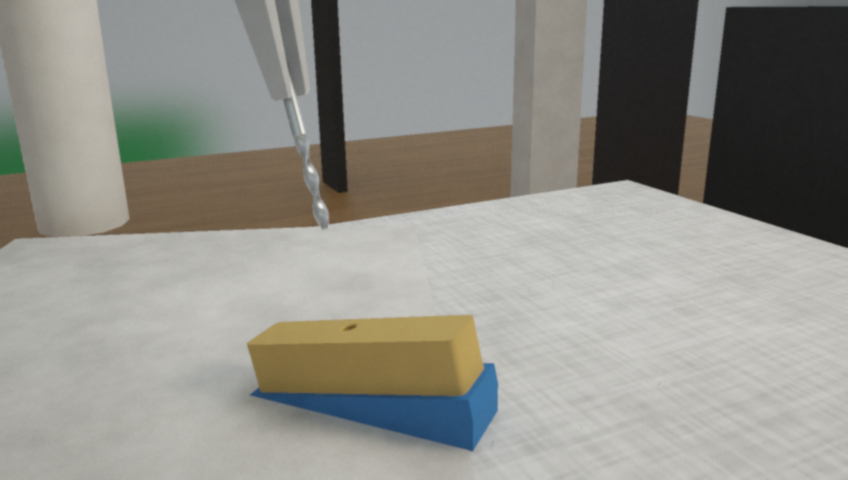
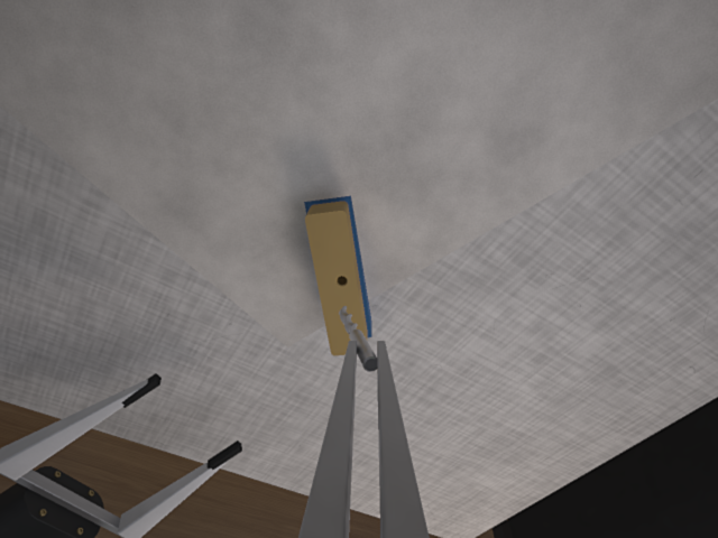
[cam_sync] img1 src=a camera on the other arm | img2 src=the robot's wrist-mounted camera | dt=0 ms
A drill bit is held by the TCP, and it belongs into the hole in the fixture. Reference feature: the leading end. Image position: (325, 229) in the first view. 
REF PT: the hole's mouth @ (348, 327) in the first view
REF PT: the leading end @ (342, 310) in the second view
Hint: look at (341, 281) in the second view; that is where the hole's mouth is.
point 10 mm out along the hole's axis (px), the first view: (343, 306)
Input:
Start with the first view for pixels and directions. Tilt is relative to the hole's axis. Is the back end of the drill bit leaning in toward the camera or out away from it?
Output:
away
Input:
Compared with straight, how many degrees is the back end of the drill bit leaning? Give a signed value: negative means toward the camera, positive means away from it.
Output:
+17°
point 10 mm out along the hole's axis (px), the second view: (340, 287)
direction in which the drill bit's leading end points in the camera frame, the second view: [-0.18, -0.18, 0.97]
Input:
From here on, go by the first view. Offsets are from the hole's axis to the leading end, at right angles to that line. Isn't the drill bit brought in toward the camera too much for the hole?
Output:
No
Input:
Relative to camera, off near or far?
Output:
Far
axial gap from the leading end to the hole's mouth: 45.6 mm
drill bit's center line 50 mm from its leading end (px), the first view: (296, 121)
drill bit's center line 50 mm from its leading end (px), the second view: (358, 340)
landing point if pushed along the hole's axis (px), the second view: (346, 277)
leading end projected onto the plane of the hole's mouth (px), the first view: (349, 324)
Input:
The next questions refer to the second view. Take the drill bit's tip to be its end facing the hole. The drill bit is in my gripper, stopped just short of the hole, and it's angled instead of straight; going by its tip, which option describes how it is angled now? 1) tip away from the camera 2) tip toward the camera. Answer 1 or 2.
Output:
1
